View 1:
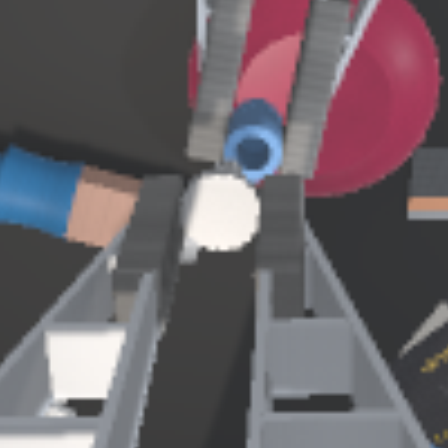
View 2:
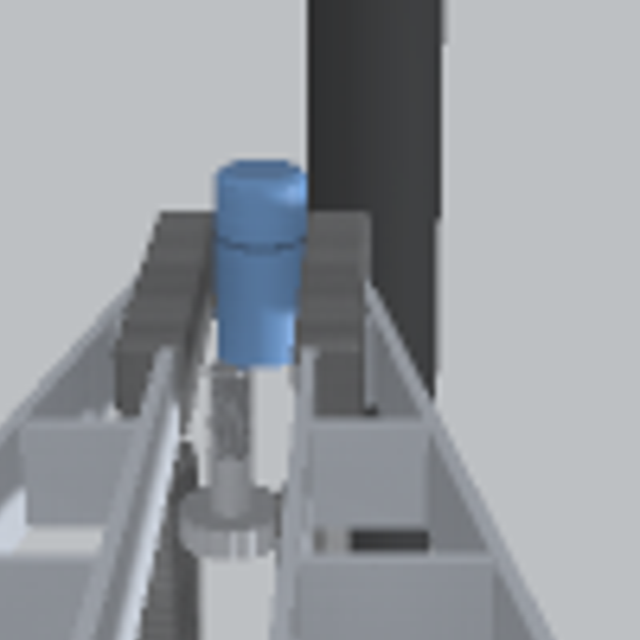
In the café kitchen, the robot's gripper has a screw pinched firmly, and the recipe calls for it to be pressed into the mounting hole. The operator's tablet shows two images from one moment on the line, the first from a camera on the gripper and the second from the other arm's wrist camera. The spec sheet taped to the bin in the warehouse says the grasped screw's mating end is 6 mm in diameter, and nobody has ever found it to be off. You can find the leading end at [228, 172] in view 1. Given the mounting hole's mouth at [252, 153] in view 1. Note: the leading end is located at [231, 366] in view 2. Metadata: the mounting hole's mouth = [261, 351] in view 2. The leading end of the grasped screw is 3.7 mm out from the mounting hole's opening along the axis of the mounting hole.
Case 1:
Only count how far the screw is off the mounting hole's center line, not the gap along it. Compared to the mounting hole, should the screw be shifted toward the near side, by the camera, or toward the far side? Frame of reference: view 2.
Toward the near side, 3.9 mm.

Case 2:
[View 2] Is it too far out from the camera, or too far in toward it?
Too far out from the camera, 3.9 mm.
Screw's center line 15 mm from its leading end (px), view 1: [223, 196]
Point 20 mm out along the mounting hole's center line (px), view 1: [249, 184]
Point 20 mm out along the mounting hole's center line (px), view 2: [261, 493]
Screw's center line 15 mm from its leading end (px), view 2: [231, 471]
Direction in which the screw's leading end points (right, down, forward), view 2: [0.03, -0.96, -0.29]
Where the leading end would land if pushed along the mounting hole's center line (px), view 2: [231, 339]
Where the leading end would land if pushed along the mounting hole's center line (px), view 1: [228, 166]

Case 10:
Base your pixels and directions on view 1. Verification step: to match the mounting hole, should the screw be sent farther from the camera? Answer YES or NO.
NO

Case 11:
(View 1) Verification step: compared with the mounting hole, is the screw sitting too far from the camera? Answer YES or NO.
YES
